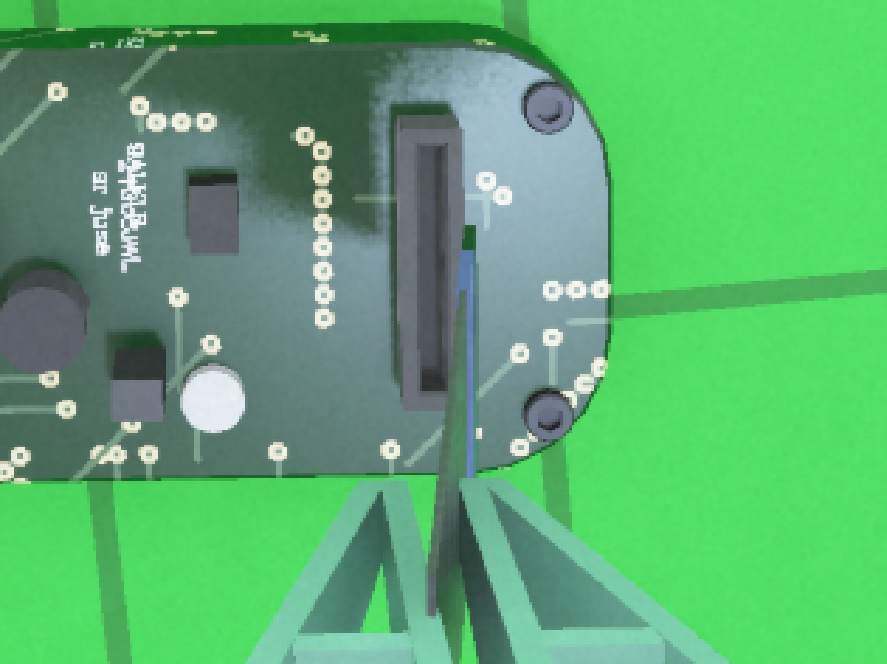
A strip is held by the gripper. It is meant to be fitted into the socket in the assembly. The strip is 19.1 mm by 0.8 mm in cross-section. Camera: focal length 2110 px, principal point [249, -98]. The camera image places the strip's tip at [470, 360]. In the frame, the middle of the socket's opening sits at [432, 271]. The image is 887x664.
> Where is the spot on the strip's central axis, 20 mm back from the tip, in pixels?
[455, 519]
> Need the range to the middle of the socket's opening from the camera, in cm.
17.4 cm
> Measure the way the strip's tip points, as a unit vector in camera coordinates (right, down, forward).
[0.14, -0.25, 0.96]
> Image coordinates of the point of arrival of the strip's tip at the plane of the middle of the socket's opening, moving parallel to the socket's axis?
[431, 228]
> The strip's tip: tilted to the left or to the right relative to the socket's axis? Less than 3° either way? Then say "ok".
Right
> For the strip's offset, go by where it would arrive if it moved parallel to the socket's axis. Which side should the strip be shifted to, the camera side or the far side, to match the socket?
The far side, 3.4 mm.
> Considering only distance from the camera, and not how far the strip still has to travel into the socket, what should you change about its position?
Move it farther from the camera
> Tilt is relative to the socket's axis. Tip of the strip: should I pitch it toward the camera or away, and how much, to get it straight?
Away, 5°
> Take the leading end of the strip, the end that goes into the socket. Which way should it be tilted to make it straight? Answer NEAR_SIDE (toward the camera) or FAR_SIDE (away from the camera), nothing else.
FAR_SIDE
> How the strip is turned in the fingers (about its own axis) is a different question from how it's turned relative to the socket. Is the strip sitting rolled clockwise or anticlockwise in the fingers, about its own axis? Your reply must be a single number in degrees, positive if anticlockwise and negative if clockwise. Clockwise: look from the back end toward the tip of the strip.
1
